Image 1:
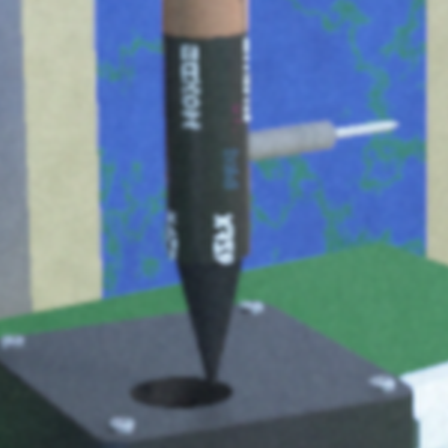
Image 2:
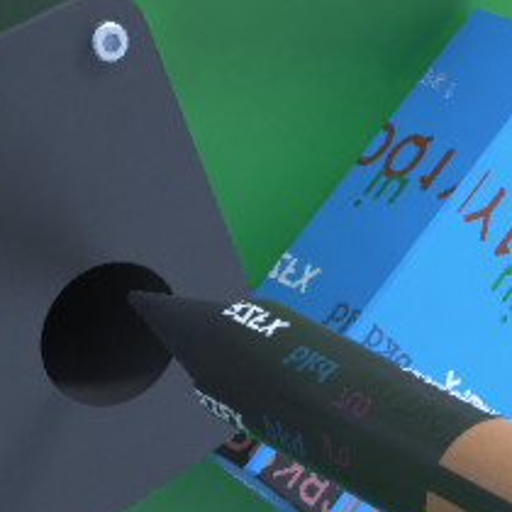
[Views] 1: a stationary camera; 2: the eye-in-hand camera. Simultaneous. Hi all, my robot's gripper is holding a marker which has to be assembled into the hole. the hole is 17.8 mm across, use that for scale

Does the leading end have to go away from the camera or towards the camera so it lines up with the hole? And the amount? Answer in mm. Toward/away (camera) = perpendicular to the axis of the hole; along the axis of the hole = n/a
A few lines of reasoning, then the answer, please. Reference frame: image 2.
Image 2: leading end at (132, 296), hole at (112, 335)
Image 1: leading end at (211, 383), hole at (181, 392)
Let g be the gap along the axis, d the offset away from image 2's camera, and s the offset downward in image 2
s ≈ -5.0 mm
In image 2 it looks -0.4 mm out along the axis: 0.59 g + 0.8 d + 0.01 s = -0.4
In image 1 it looks 1.5 mm out along the axis: 0.95 g - 0.26 d + 0.18 s = 1.5
Solving: g = 2.0 mm, d = -1.9 mm
Answer: 1.9 mm away

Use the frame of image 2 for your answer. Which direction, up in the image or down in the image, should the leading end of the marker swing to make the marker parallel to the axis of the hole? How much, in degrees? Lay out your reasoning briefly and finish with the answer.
Leading end at (132, 296)
50 mm back along its center line: (411, 447)
If it were straight, that would be at (411, 447)
The difference has a component of 0.0 px up in the image
At about 9.92 px/mm, that's 0.0 / 9.92 = 0.0 mm
Its tail end leans asin(0.0 / 50) = 0° that way
Answer: 0°

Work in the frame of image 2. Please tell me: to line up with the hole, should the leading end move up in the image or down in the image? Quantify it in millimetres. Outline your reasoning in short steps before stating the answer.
Leading end at (132, 296), hole at (112, 335)
Gap along the axis ≈ 2.0 mm
Pushed straight in, it lands at (122, 291)
Its miss has a component of 42.8 px up in the image
Scale that way ≈ 8.61 px/mm
Offset = 42.8 / 8.61 = 5.0 mm
Answer: 5.0 mm down
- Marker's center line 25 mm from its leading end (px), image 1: (208, 240)
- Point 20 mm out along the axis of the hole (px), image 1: (179, 279)
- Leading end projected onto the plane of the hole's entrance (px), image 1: (211, 394)

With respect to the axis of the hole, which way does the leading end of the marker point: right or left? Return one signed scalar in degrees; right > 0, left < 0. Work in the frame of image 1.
0
